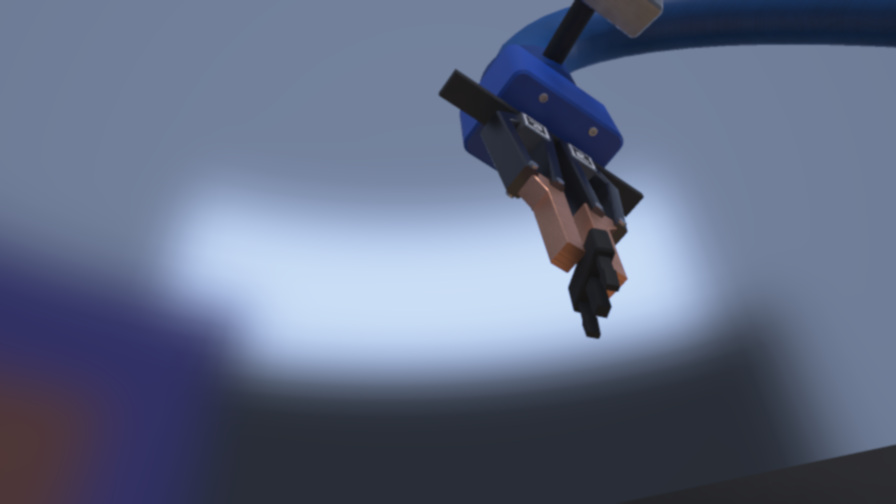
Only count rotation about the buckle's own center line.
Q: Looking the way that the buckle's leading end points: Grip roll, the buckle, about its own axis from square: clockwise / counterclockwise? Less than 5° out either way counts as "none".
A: clockwise
